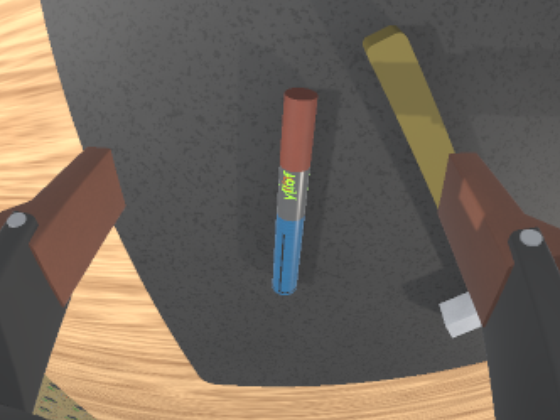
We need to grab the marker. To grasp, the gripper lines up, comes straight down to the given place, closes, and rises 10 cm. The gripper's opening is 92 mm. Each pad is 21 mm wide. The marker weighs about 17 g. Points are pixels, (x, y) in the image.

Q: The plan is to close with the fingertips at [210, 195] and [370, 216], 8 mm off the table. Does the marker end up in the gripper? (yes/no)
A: yes
